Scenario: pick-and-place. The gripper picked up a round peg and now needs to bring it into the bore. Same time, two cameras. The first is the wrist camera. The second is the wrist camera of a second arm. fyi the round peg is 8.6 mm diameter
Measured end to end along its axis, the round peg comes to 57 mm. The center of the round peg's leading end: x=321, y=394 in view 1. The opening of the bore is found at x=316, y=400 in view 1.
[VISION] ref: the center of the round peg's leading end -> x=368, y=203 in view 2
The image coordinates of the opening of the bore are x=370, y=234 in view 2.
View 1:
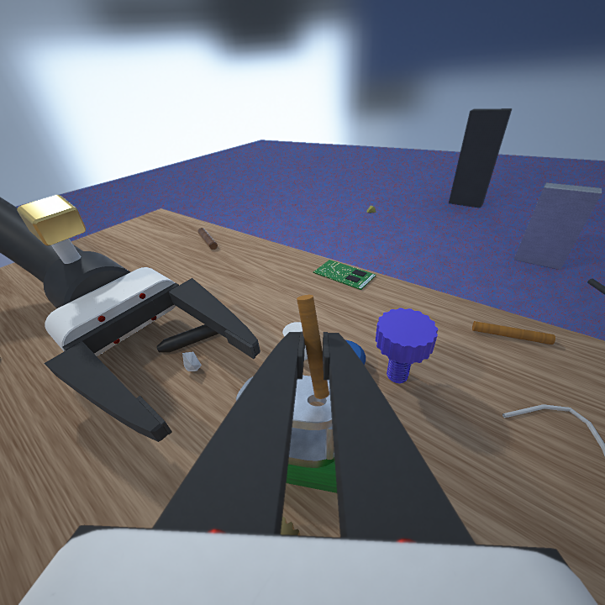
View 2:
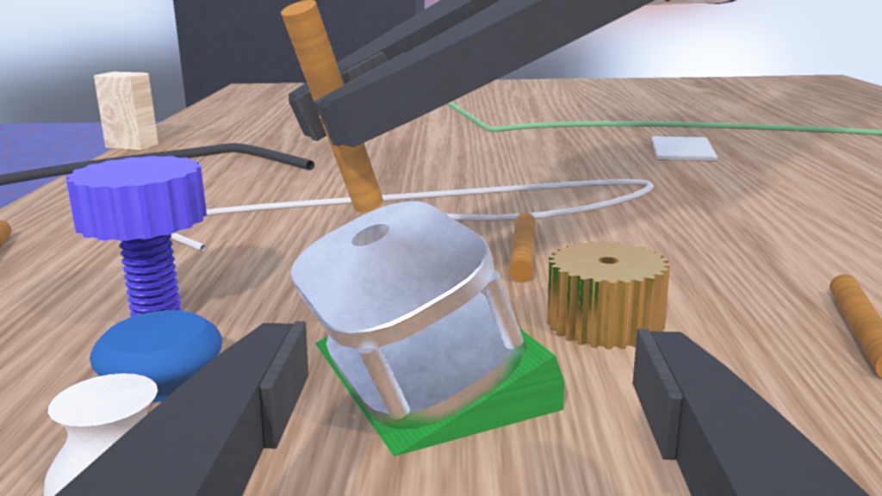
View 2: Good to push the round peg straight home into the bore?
Not yet. Tilt the round peg's back end 3.4° left and 9.4° away from the camera, pivoting on its tip. Move the round peg 3.1 mm left and 4.0 mm towards the camera. Then guide it straight in.
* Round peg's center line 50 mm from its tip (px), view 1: x=307, y=310
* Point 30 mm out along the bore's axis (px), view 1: x=318, y=353
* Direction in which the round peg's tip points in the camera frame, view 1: [0.17, 0.94, 0.29]
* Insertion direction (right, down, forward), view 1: [0.00, 0.95, 0.30]
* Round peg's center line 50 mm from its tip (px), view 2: x=308, y=36
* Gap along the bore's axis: 7.1 mm
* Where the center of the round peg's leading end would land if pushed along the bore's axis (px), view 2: x=378, y=225
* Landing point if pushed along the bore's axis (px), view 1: x=321, y=404
